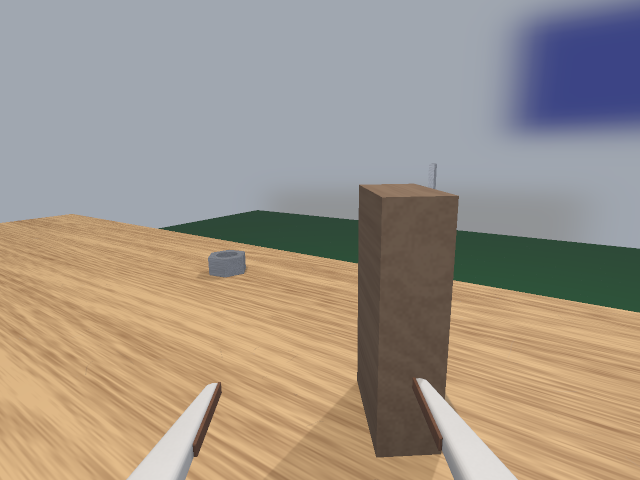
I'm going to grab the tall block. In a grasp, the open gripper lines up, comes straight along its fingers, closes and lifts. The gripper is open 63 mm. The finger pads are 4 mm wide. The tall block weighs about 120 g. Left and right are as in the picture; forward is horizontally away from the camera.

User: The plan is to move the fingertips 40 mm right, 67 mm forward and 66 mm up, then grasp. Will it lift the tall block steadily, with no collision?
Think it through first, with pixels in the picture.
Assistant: Open fingertips: (334, 171) and (470, 169)
Their height above the table: 124 mm
Way in: clear.
Between the pads: nothing. They close 6 mm to the side of it.
Answer: No

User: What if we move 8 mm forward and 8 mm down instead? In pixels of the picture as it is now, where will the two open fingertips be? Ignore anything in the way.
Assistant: (229, 391) and (405, 387)

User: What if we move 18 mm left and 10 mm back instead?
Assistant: (155, 407) and (362, 402)

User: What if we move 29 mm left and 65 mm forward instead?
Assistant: (195, 308) and (322, 306)

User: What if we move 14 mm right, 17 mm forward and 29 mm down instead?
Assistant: (274, 424) and (434, 420)

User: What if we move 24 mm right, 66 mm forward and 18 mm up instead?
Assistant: (302, 272) and (431, 270)

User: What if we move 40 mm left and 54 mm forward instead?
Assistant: (165, 318) and (299, 315)
